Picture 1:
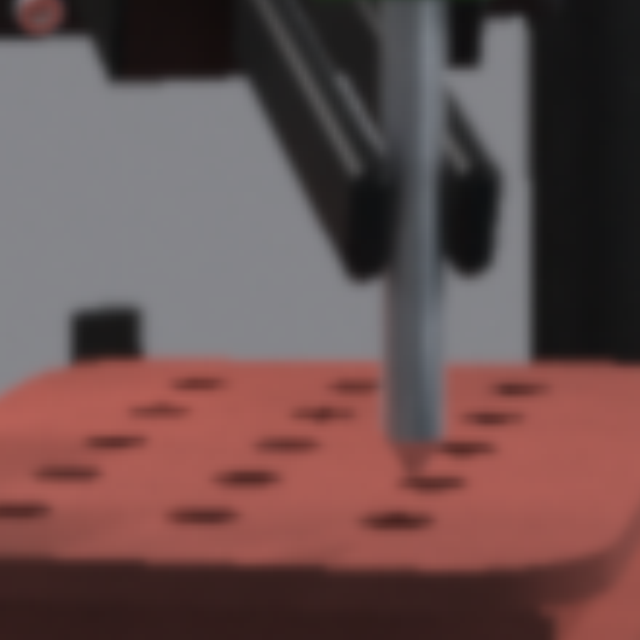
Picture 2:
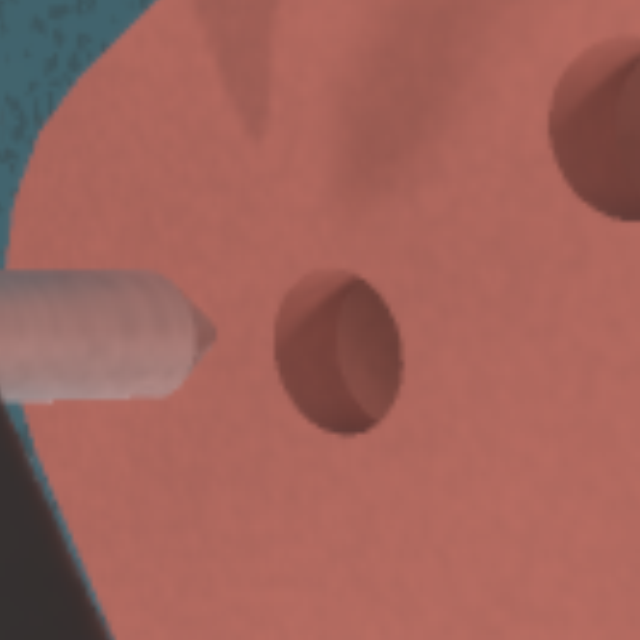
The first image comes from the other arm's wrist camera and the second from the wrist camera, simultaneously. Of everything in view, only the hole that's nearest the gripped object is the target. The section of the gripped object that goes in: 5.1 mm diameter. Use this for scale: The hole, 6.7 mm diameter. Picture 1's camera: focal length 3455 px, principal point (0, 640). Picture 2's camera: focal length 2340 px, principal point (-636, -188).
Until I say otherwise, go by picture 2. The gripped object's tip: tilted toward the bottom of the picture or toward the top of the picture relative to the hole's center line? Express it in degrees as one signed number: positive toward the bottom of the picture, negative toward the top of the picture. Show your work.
Tip at (206, 332)
10 mm back along its center line: (14, 335)
If it were straight, that would be at (15, 335)
The difference has a component of 0.0 px toward the top of the picture
At about 25.86 px/mm, that's 0.0 / 25.86 = 0.0 mm
Its back end leans asin(0.0 / 10) = 0° that way
So: 0
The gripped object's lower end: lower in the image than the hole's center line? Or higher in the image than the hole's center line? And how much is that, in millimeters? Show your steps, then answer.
Tip at (206, 332), hole at (336, 350)
Gap along the axis ≈ 4.5 mm
Pushed straight in, it lands at (286, 330)
Its miss has a component of 20.9 px toward the top of the picture
Scale that way ≈ 24.68 px/mm
Offset = 20.9 / 24.68 = 0.8 mm
So: 0.8 mm higher
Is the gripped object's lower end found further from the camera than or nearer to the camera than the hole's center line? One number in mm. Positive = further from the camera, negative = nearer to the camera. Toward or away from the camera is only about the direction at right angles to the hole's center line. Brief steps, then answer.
Picture 2: tip at (206, 332), hole at (336, 350)
Picture 1: tip at (414, 473), hole at (396, 521)
Let g be the gap along the axis, d the offset away from picture 2's camera, and s the offset downward in picture 2
s ≈ -0.8 mm
In picture 2 it looks 4.9 mm out along the axis: 0.68 g + 0.73 d = 4.9
In picture 1 it looks 3.9 mm out along the axis: 0.98 g - 0.13 d + 0.16 s = 3.9
Solving: g = 4.5 mm, d = 2.6 mm
So: 2.6
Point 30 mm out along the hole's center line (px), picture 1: (394, 158)
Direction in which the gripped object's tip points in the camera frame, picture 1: [0.03, 0.97, 0.23]
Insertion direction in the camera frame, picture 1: [0.03, 0.97, 0.23]
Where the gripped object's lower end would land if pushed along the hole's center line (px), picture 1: (414, 526)
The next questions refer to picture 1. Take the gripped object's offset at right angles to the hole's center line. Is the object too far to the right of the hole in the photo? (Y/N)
Y
